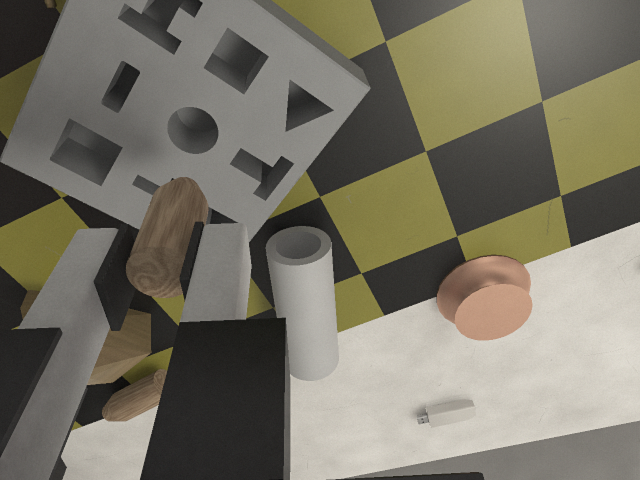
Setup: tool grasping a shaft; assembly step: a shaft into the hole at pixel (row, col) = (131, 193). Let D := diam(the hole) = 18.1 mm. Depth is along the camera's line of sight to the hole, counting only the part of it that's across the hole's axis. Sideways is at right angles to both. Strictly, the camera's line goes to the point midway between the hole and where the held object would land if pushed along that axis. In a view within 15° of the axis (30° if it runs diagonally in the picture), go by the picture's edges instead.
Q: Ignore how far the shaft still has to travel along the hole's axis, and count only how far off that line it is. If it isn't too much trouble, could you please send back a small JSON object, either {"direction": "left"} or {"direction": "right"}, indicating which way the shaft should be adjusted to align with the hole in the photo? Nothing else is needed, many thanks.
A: {"direction": "left"}

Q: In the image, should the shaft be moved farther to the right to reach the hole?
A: No

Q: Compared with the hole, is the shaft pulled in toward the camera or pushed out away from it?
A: Pushed out
